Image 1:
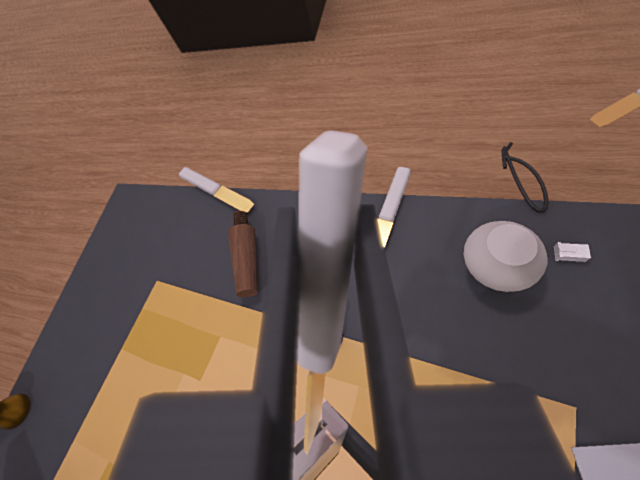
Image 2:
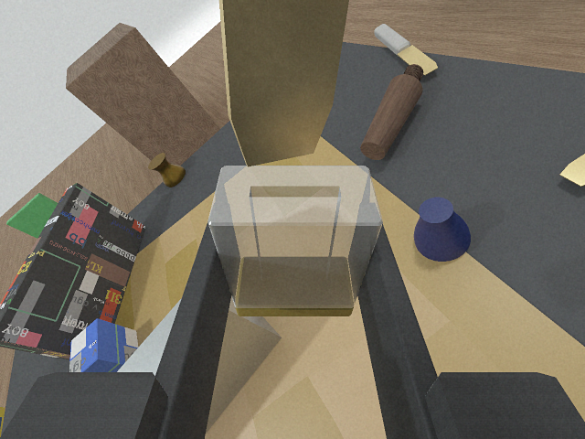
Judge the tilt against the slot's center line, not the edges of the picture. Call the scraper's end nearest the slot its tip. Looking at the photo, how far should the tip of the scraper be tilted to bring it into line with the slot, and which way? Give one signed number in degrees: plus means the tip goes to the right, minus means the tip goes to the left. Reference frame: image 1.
-2°
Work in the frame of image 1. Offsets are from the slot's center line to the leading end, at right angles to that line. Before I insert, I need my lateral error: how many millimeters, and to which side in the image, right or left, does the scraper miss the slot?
1.1 mm, right
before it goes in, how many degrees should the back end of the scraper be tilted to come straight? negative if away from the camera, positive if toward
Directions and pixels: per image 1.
+7°
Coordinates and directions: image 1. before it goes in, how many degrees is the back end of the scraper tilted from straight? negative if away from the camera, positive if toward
-7°
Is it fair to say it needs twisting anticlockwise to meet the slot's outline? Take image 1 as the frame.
No
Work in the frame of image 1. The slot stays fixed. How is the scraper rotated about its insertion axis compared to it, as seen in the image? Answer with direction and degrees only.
counterclockwise 27 degrees
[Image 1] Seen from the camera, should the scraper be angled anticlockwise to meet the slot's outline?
No
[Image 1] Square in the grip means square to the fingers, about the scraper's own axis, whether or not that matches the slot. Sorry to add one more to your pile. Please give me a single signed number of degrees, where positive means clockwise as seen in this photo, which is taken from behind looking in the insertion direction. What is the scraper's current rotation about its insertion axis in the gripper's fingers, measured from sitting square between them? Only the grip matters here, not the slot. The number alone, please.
20
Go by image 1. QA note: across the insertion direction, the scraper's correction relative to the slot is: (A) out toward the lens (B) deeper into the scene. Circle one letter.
B
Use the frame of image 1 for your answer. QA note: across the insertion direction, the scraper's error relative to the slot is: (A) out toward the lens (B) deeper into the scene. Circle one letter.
A
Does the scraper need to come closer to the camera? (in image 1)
No.
